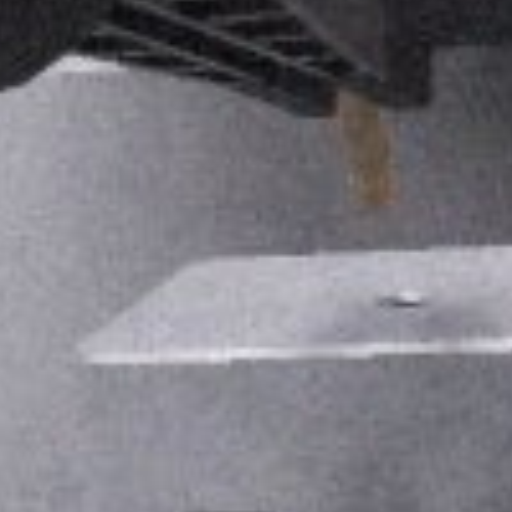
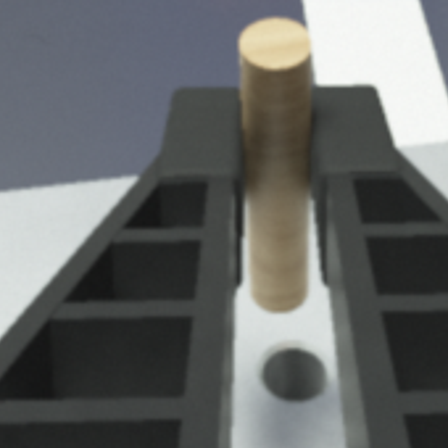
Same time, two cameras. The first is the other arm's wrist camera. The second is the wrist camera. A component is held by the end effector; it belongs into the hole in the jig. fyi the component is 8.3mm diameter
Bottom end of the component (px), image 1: (376, 205)
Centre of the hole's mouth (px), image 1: (404, 300)
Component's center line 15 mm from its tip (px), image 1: (361, 127)
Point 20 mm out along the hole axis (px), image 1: (395, 195)
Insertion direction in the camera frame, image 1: [0.07, 0.98, 0.19]
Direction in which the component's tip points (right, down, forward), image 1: [0.16, 0.94, 0.29]
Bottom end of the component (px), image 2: (279, 287)
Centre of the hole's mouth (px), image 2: (295, 370)
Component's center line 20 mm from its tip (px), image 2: (277, 188)
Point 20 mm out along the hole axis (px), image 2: (301, 269)
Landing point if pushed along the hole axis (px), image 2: (274, 381)
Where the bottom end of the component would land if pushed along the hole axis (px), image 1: (385, 303)
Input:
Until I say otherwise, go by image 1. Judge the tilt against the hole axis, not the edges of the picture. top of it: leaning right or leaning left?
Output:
left
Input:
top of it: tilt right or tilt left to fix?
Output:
right
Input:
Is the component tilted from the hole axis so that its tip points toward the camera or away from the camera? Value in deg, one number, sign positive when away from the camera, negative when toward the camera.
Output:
5
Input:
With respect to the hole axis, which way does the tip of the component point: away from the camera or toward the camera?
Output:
Away
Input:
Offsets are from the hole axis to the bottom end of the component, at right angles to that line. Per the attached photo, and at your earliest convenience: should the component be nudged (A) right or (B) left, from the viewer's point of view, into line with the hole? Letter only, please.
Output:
A
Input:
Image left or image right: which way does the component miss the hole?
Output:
Image left
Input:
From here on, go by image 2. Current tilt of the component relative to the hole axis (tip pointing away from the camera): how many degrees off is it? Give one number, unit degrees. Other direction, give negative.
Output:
7
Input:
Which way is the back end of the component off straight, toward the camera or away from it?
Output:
Toward the camera, by 7°.
